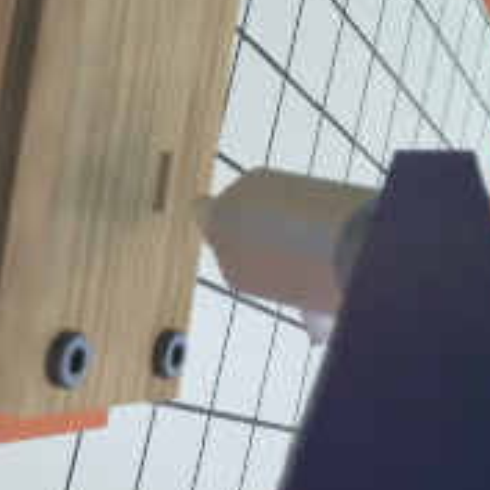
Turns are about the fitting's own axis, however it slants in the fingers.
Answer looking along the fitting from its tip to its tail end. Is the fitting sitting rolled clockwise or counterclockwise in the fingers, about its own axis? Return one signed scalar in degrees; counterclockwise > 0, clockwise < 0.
-12
